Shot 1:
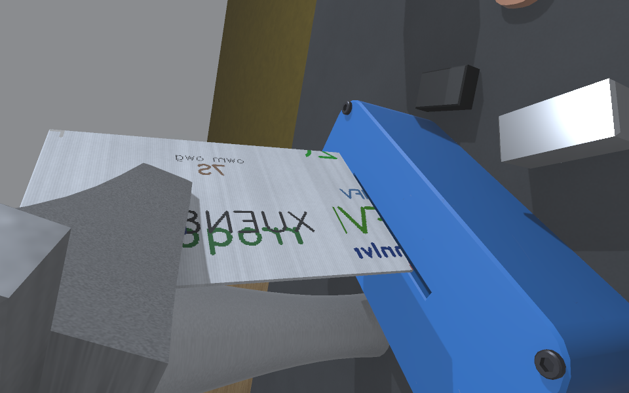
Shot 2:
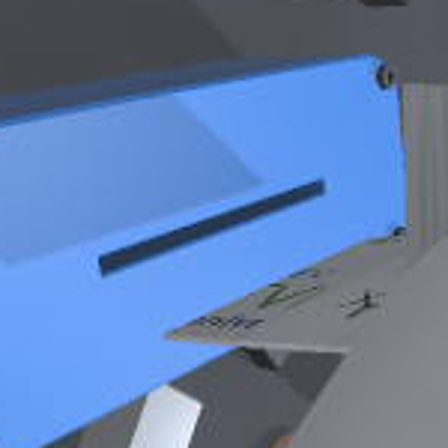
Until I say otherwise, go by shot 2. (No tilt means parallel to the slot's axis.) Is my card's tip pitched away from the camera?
Yes.

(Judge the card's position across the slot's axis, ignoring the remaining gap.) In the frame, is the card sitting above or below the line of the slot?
Below

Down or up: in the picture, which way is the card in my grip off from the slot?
down

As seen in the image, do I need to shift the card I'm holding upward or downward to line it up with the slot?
upward

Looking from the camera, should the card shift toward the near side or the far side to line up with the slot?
Near side

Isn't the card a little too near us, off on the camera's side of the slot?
No

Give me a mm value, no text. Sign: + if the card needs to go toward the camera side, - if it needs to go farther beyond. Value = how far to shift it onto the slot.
3.1

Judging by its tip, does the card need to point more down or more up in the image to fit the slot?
up

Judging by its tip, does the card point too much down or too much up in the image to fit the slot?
down

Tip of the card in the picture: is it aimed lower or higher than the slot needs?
lower
